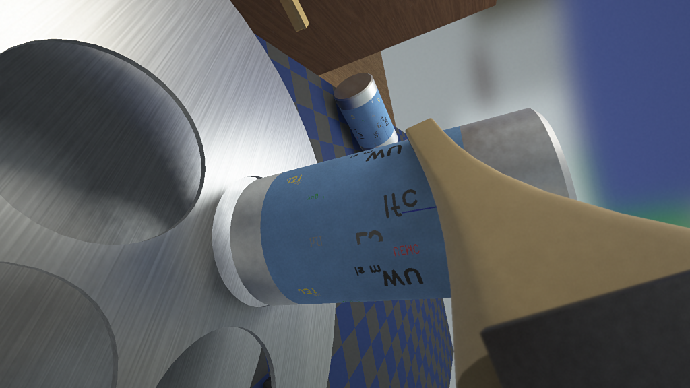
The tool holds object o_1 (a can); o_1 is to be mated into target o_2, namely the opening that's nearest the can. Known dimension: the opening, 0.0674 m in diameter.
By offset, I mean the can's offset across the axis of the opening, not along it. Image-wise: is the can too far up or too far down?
Too far down
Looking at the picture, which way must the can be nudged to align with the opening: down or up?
Up
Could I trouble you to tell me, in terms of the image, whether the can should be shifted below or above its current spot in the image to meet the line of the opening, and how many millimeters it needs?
Above, 1.1 mm
